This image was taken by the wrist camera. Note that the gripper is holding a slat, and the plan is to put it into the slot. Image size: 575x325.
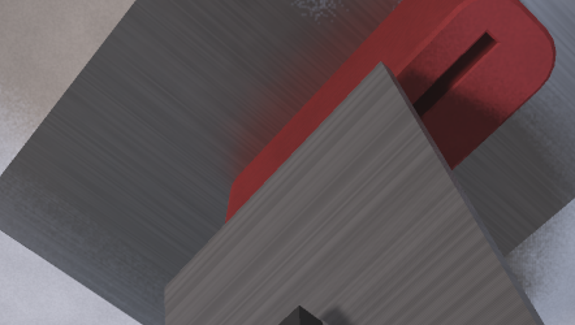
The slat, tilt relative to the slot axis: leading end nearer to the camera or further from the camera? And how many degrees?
Nearer, 8 degrees

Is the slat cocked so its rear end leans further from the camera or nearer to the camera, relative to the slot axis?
Further

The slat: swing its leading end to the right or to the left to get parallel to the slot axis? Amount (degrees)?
Right, 8 degrees

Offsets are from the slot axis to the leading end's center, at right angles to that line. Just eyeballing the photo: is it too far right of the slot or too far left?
It's too far left.

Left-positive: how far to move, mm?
-20.1 mm

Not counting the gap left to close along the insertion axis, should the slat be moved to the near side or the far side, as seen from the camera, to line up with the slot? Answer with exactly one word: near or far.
near

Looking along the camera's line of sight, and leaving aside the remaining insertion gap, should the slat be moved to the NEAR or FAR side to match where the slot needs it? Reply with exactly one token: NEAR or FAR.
NEAR

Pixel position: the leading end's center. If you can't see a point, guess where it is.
[269, 186]

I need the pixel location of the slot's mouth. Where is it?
[367, 160]

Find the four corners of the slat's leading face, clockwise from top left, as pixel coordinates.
[380, 61], [389, 69], [174, 292], [164, 286]

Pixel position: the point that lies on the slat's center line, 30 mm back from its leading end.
[291, 281]

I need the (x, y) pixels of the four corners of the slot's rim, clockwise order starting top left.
[255, 261], [486, 32], [497, 43], [266, 269]

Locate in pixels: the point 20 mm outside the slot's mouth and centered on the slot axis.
[376, 205]

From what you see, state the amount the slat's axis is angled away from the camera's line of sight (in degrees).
34 degrees

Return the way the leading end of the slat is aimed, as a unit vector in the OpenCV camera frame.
[-0.15, -0.59, 0.79]

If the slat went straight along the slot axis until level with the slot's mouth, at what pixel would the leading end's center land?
[269, 178]
